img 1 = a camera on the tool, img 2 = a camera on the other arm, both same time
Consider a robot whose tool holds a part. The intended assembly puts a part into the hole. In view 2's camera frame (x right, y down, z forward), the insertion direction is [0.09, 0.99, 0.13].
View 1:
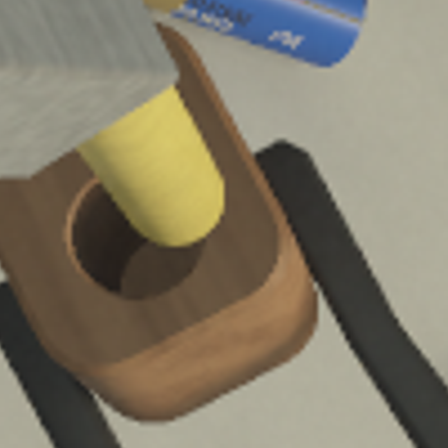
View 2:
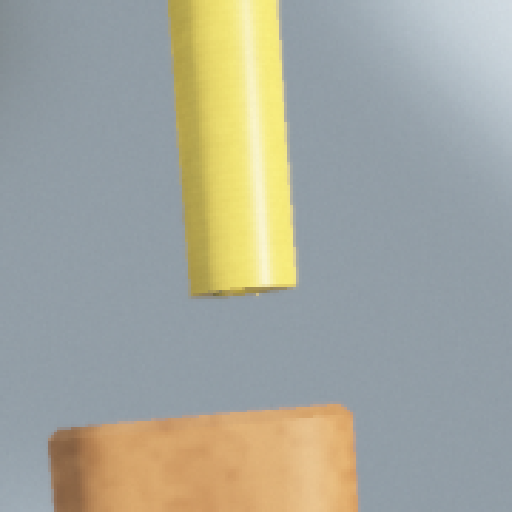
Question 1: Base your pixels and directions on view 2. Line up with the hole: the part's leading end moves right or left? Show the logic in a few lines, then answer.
Leading end at (243, 291), hole at (195, 416)
Gap along the axis ≈ 8.0 mm
Pushed straight in, it lands at (251, 411)
Its miss has a component of 56.7 px right
Scale that way ≈ 14.67 px/mm
Offset = 56.7 / 14.67 = 3.9 mm
Answer: left
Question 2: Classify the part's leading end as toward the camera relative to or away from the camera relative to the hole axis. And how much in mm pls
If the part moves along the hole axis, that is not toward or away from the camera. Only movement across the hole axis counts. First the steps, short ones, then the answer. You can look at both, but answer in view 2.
View 2: leading end at (243, 291), hole at (195, 416)
View 1: leading end at (174, 196), hole at (136, 231)
Let g be the gap along the axis, d the offset away from view 2's camera, and s the offset to the right in view 2
s ≈ 3.9 mm
In view 2 it looks 8.1 mm out along the axis: 1.0 g = 8.1
In view 1 it looks 0.5 mm out along the axis: 0.25 g + 0.95 d - 0.18 s = 0.5
Solving: g = 8.1 mm, d = -0.9 mm
Answer: toward, 0.9 mm
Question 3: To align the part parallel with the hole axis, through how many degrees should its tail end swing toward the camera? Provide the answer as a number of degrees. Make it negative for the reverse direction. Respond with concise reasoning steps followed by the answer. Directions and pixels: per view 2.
Leading end at (243, 291)
10 mm back along its center line: (232, 140)
If it were straight, that would be at (232, 140)
The difference has a component of 0.0 px toward the camera
At about 2.32 px/mm, that's 0.0 / 2.32 = 0.0 mm
Its tail end leans asin(0.0 / 10) = 0° that way
Answer: 0
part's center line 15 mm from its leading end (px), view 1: (143, 147)
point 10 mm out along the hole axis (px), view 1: (115, 202)
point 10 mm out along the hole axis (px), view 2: (183, 269)
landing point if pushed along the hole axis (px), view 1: (188, 220)
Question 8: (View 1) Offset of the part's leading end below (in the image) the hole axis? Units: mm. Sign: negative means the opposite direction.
-0.9
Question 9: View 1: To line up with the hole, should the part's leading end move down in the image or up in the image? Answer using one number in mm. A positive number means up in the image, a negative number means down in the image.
-0.9
